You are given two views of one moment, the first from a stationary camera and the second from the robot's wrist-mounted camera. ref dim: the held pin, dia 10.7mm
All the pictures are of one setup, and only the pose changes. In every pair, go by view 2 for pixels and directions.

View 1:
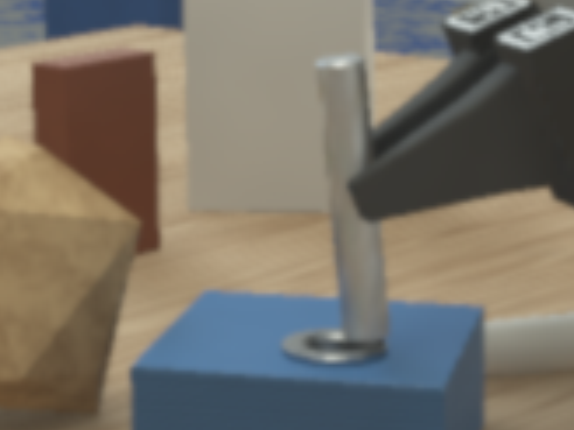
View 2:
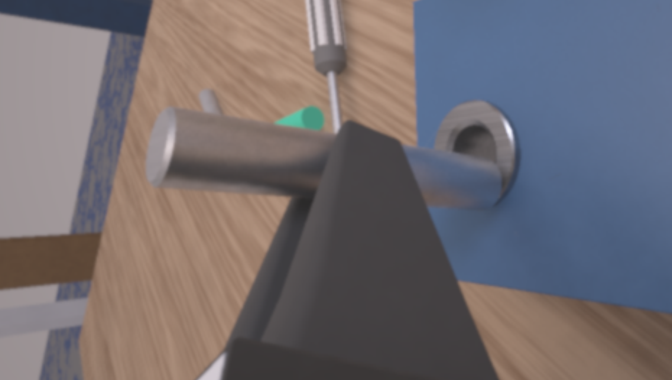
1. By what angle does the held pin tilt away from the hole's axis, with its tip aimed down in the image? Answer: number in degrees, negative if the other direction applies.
5
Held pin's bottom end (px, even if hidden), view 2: [483, 184]
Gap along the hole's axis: 0.6 mm

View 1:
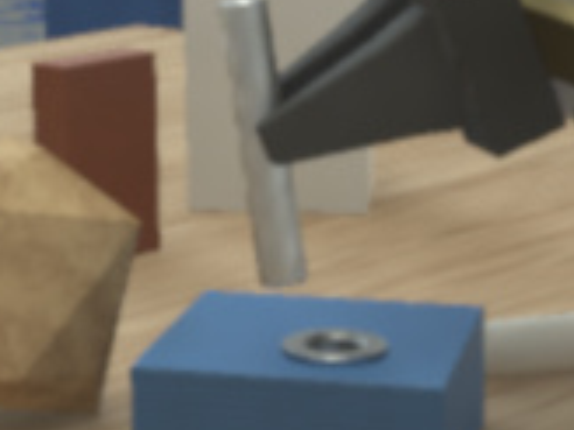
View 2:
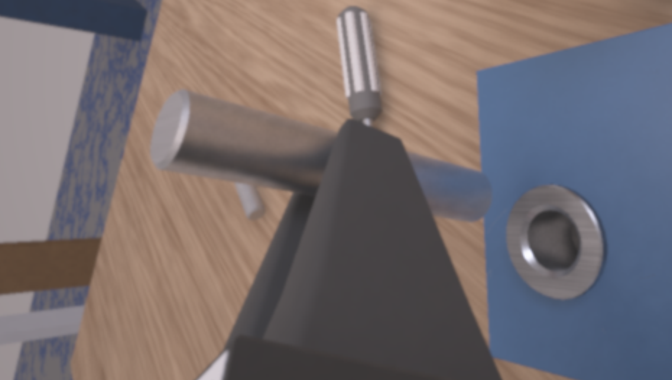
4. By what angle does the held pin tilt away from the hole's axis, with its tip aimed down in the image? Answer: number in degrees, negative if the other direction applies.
8
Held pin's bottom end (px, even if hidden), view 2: [473, 196]
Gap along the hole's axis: 15.1 mm

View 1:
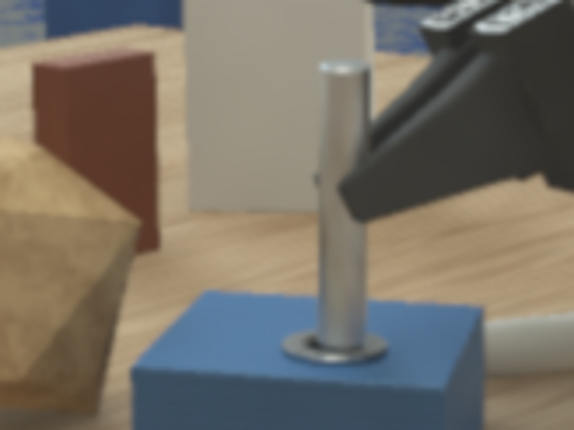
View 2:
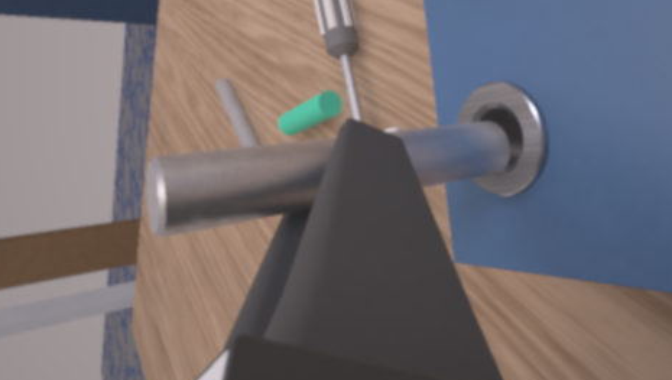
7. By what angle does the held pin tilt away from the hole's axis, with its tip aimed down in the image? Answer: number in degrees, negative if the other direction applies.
-2
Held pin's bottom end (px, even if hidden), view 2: [492, 147]
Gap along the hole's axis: 0.4 mm
